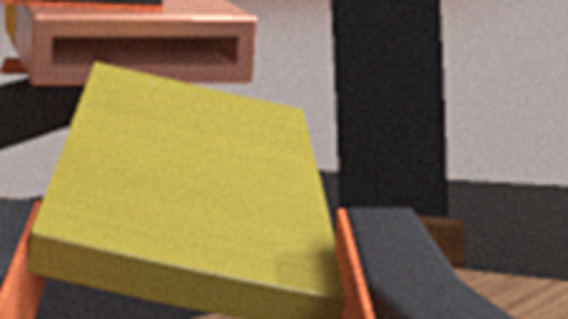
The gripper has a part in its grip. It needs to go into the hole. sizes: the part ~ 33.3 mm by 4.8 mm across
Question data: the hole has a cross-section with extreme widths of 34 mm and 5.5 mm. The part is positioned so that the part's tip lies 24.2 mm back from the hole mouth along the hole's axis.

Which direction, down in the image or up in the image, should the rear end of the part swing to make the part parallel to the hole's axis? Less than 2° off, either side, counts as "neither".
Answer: up
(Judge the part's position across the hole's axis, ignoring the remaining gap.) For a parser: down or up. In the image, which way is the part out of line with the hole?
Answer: down
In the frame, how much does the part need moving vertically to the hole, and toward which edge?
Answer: 2.6 mm, toward the top edge
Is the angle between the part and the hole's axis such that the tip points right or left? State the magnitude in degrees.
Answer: right, 16.6°
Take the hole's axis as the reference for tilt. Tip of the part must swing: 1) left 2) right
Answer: 1
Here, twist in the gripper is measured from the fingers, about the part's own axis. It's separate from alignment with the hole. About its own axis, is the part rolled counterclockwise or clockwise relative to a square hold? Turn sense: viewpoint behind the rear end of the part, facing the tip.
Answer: clockwise
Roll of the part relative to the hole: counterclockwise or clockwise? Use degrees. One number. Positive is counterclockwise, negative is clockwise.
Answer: -9.3
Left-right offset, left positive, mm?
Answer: -2.3 mm
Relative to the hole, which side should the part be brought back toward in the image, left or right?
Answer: Left
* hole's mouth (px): (146, 51)
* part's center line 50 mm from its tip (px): (188, 239)
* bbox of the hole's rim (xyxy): [50, 35, 238, 66]
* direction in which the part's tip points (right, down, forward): [0.05, -0.18, 0.98]
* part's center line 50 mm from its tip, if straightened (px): (314, 213)
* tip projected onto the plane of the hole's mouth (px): (159, 64)
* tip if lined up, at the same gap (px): (181, 85)
